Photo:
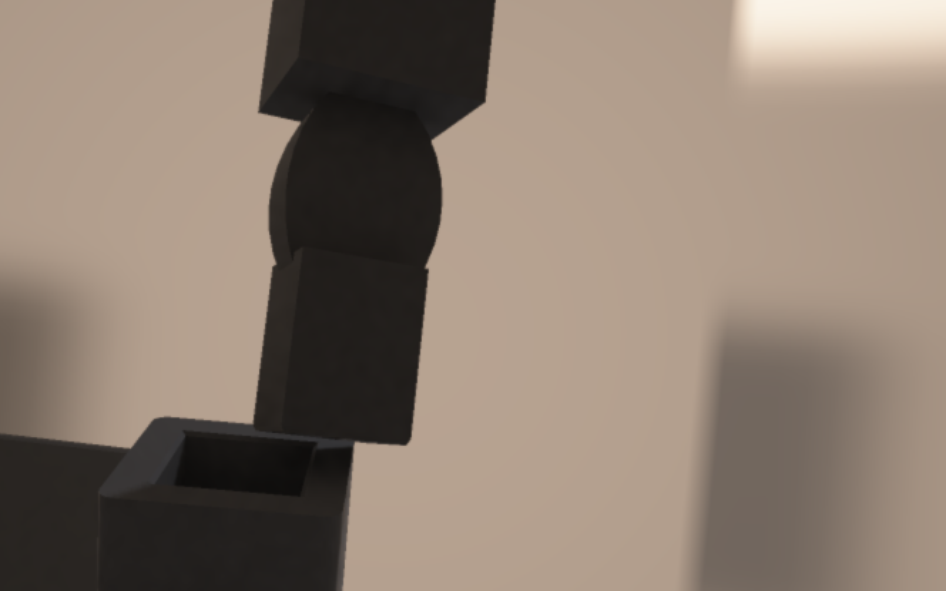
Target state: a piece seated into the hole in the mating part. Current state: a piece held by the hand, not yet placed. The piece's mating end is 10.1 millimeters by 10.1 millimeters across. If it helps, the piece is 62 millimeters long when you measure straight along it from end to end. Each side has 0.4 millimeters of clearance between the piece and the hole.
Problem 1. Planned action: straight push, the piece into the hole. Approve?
Not yet. Swing the piece's rear end 3° left and 21° towards the camera, pivoting on its tip. Roll it 19° clockwise, as seen from its rear end. Move the piece 7 mm left. Then push it straight in.

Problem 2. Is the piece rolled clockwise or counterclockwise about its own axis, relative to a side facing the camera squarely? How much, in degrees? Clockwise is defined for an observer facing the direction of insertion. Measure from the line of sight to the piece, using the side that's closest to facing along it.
counterclockwise, 16°
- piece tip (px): [328, 437]
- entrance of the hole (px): [238, 461]
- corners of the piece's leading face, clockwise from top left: [255, 430], [283, 431], [406, 445], [366, 443]
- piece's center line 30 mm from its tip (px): [369, 74]
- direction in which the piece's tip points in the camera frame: [-0.11, 0.99, -0.13]
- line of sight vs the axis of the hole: 68°
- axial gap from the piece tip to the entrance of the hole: 2 mm
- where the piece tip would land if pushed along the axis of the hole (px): [325, 466]
